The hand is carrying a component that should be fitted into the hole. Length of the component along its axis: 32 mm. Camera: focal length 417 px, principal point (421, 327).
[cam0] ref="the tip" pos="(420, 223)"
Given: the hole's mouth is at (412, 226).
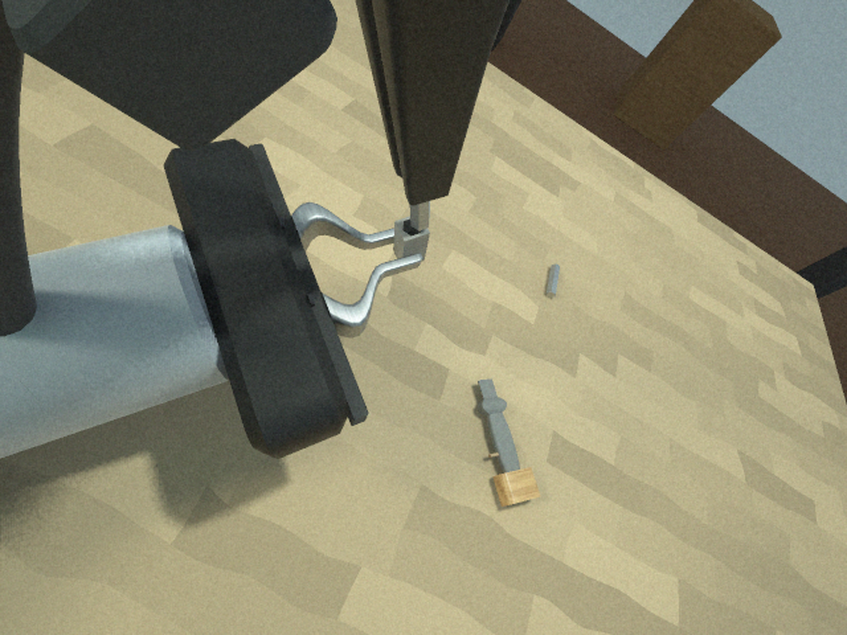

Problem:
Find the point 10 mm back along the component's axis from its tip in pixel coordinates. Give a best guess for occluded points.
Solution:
(420, 206)
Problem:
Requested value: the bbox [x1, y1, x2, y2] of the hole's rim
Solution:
[402, 218, 422, 235]
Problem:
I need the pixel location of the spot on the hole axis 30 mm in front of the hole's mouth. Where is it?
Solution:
(418, 177)
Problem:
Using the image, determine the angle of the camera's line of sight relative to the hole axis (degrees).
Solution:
32°
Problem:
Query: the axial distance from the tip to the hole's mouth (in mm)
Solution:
1.3 mm
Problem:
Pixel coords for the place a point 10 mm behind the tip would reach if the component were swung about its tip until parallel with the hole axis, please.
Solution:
(422, 208)
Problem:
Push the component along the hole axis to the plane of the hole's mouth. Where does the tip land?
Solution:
(420, 225)
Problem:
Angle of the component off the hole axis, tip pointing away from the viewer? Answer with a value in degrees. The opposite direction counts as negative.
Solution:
-4
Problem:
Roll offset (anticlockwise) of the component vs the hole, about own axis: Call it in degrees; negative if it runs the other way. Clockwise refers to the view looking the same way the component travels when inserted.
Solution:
-1
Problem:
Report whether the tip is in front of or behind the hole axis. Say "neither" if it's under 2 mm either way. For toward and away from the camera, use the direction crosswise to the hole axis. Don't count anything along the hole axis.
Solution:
neither
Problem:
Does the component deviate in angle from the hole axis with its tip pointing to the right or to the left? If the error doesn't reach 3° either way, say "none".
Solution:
Right
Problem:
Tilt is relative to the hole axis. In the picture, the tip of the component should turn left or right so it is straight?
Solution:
left
